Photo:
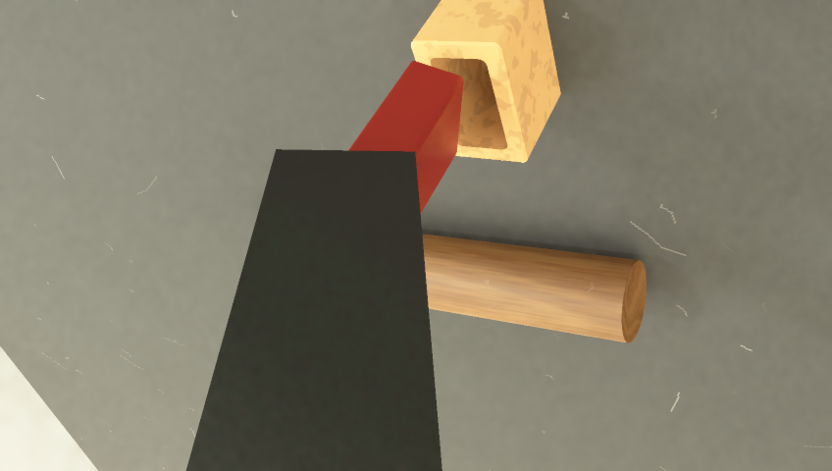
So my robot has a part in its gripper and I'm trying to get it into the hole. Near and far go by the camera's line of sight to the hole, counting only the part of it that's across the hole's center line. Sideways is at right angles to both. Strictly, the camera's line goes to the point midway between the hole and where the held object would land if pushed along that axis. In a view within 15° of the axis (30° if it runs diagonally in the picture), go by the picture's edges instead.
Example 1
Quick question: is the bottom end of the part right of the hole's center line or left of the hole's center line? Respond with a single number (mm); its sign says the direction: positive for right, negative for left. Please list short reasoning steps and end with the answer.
Tip at [436, 107], hole at [469, 105]
Gap along the axis ≈ 2.7 mm
Pushed straight in, it lands at [443, 96]
Its miss has a component of 27.5 px left
Scale that way ≈ 6.46 px/mm
Offset = 27.5 / 6.46 = 4.3 mm
Final answer: -4.3
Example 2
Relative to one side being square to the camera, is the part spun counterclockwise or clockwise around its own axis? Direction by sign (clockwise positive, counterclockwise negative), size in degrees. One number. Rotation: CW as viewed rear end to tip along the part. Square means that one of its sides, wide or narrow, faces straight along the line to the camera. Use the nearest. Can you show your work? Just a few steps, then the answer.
Across its tip, its midline runs from [414, 100] to [458, 115]
Square to the camera, that would run from [415, 94] to [456, 120]
So it's rolled about 21° counterclockwise
Final answer: -21
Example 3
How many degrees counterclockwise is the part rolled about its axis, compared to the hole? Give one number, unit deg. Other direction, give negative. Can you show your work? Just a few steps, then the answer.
Across its tip, its midline runs from [414, 100] to [458, 115]
Matched to the hole, that would run from [414, 106] to [457, 109]
So it's rolled about 19° clockwise
Final answer: -19
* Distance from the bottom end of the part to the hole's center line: 4.5 mm
